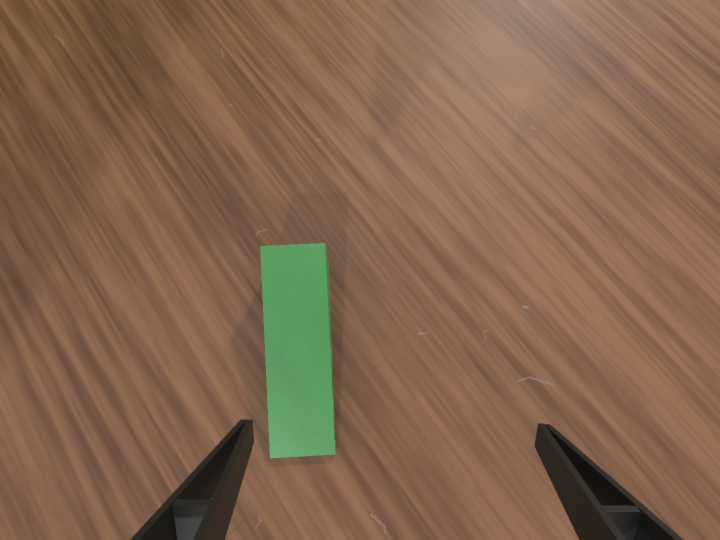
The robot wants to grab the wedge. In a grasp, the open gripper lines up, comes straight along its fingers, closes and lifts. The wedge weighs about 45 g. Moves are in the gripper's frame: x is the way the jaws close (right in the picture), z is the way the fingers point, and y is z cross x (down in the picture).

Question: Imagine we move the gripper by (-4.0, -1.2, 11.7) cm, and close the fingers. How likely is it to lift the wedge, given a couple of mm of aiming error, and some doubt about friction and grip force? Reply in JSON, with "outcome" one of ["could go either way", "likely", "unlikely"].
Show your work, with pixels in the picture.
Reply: Open fingertips: (226, 256) and (372, 259)
Their height above the table: 2.0 cm
Way in: clear.
The fingers overlap it by 1.2 cm from their tips.
Width at the pads: 3.0 cm
Once gripped, the pads press on it head-on.
Weight: about 45 g
Center of mass: (299, 324)
The pads can hold that.
Answer: {"outcome": "likely"}
